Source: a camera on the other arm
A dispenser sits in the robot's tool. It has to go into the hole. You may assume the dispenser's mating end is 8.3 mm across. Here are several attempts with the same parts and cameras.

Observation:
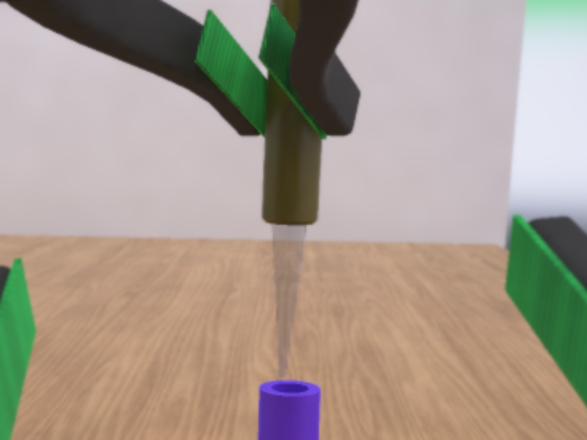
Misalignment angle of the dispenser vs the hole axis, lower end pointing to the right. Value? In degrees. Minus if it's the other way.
-0.9

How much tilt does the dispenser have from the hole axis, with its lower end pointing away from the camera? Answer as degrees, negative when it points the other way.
0.5

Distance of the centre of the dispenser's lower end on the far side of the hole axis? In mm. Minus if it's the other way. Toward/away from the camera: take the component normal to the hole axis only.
4.5
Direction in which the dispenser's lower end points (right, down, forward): [-0.03, 0.97, 0.24]

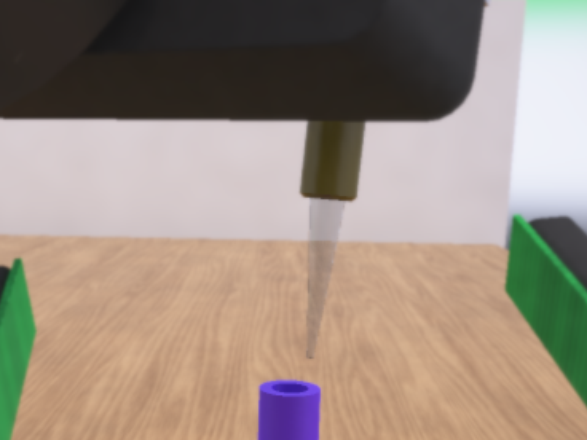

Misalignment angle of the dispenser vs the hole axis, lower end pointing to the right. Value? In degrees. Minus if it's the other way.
-4.1

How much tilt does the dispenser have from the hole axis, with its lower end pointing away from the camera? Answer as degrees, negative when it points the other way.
-3.6

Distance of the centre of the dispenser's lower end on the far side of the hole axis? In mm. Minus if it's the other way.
0.5
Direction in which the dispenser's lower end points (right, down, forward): [-0.09, 0.98, 0.18]

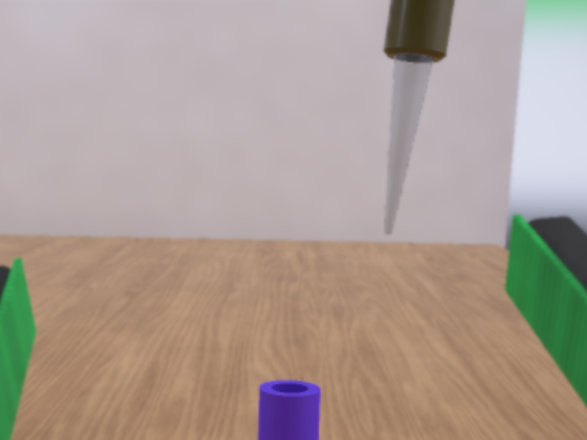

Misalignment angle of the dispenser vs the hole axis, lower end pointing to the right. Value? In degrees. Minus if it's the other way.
-5.4

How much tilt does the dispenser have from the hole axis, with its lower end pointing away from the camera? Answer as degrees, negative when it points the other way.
-4.2

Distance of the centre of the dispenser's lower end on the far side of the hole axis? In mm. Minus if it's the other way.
-7.0
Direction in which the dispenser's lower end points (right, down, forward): [-0.11, 0.98, 0.17]

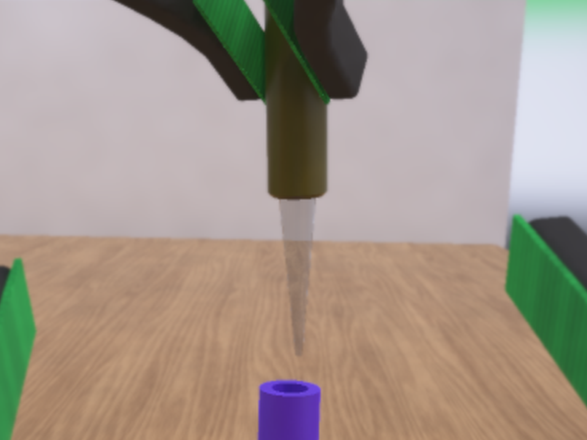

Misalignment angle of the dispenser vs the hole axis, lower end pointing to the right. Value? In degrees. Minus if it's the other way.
2.4

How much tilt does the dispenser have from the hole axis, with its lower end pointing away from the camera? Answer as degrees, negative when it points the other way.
5.3

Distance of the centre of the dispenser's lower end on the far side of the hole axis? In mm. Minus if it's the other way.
-2.2
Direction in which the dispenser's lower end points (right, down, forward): [0.04, 0.95, 0.32]

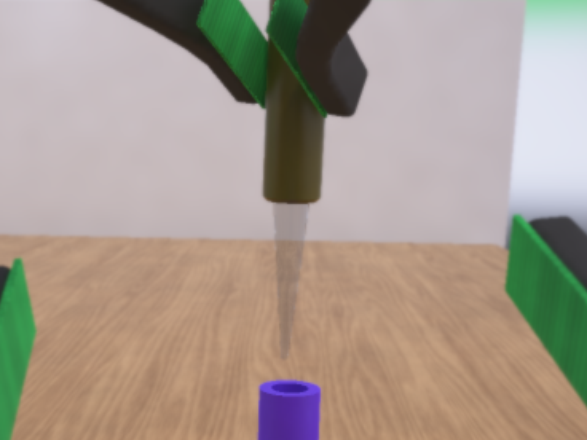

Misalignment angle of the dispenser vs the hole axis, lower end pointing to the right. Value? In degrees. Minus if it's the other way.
-0.7

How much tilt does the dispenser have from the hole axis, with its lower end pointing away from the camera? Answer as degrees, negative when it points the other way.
3.3

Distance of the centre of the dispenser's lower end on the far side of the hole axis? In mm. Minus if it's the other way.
0.3
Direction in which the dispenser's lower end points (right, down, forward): [-0.02, 0.96, 0.29]

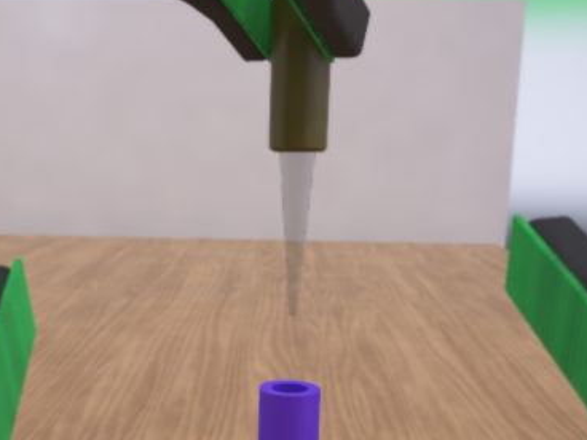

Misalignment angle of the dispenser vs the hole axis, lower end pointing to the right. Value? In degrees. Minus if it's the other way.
0.0

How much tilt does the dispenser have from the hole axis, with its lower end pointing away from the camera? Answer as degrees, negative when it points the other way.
0.0

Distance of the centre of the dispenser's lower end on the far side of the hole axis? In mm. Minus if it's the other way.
0.0
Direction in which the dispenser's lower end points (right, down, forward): [-0.01, 0.97, 0.23]
